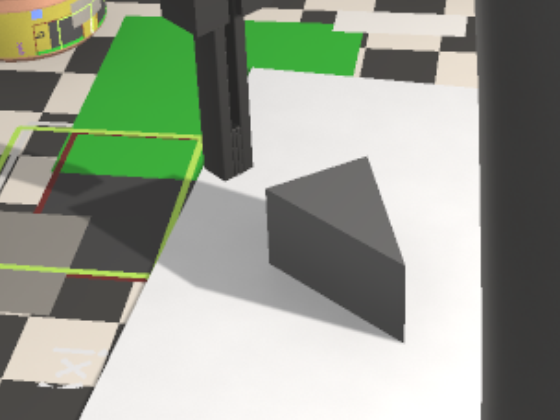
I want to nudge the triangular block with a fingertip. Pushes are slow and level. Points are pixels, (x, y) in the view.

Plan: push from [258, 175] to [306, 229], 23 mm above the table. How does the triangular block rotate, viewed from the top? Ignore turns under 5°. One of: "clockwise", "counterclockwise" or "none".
counterclockwise
